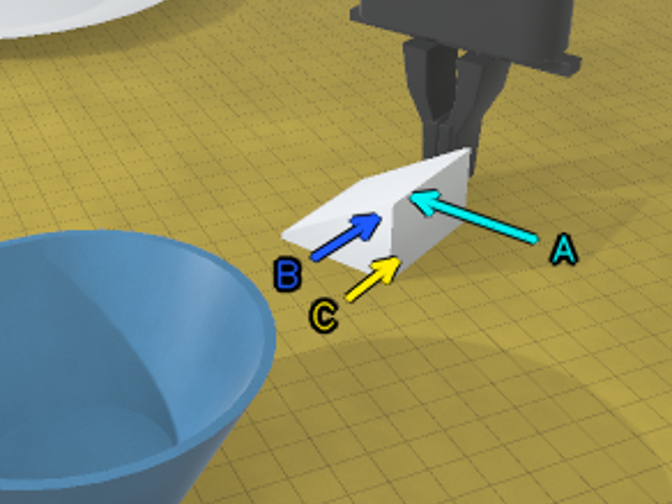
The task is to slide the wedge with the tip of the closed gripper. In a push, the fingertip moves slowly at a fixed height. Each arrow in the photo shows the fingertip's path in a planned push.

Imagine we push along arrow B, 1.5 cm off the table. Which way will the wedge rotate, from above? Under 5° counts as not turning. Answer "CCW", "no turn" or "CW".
no turn
